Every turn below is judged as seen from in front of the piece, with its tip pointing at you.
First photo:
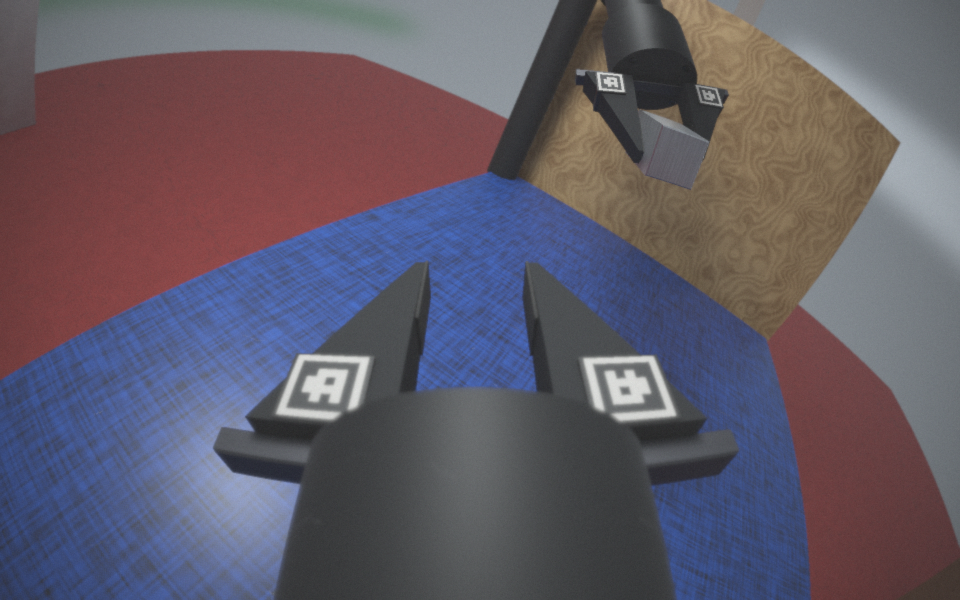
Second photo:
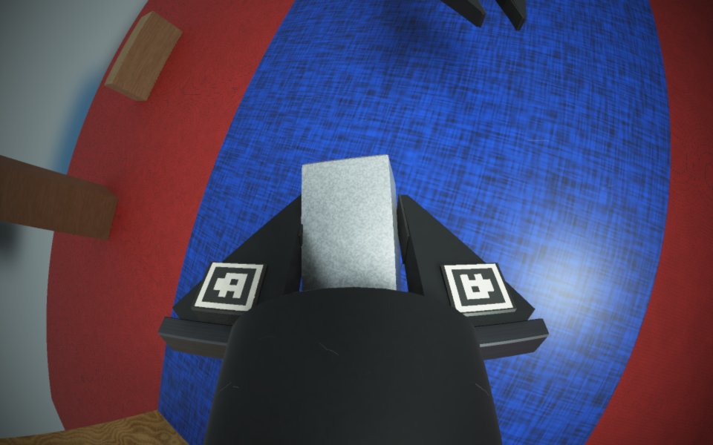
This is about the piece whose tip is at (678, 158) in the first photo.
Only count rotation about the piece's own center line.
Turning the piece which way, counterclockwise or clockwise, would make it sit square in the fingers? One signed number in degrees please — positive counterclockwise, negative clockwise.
12
